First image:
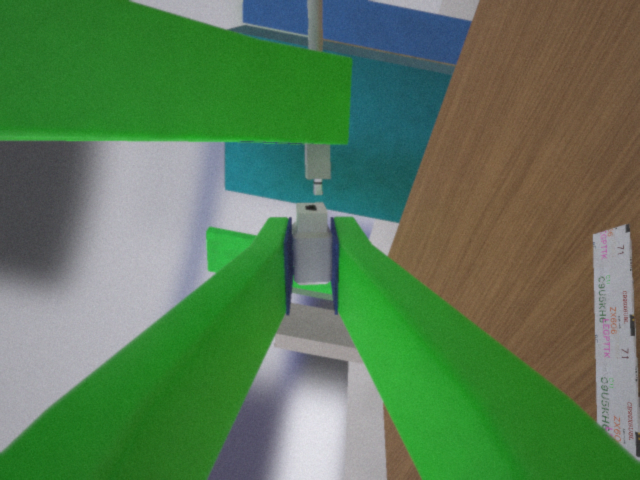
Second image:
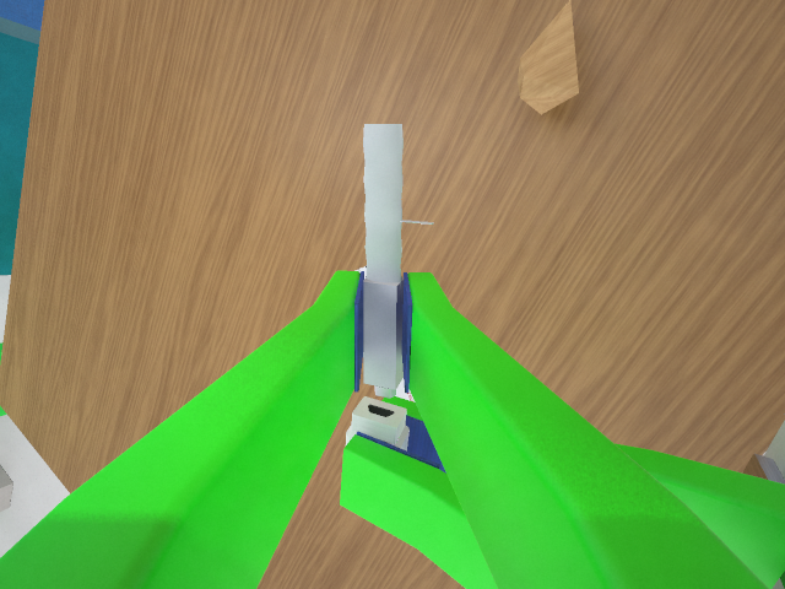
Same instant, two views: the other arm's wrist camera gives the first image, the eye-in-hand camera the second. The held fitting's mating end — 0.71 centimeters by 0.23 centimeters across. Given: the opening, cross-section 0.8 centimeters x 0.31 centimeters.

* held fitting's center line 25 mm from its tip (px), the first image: (316, 111)
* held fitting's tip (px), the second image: (383, 394)
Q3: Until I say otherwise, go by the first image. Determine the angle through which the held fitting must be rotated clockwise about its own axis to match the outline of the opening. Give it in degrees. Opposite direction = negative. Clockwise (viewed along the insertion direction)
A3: 0
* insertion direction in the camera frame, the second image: [-0.08, 0.92, 0.39]
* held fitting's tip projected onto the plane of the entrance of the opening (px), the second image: (382, 407)
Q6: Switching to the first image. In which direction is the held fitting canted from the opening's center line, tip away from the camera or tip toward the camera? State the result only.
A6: toward
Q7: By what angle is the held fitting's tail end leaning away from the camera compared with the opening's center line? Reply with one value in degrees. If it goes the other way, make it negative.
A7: 4
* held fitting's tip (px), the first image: (317, 193)
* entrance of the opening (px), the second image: (379, 411)
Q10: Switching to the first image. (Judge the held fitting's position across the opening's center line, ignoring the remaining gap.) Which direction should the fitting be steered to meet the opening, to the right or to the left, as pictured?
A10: It should be steered to the left.
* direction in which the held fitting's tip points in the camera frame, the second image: [0.00, 0.93, 0.36]
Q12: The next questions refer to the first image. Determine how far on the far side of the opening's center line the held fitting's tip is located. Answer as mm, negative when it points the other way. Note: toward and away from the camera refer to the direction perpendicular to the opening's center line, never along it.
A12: 0.1
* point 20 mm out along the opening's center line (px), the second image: (384, 353)
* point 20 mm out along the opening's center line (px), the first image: (310, 143)
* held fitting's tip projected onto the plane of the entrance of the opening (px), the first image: (317, 207)
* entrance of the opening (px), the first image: (310, 207)
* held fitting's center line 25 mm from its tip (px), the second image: (383, 319)
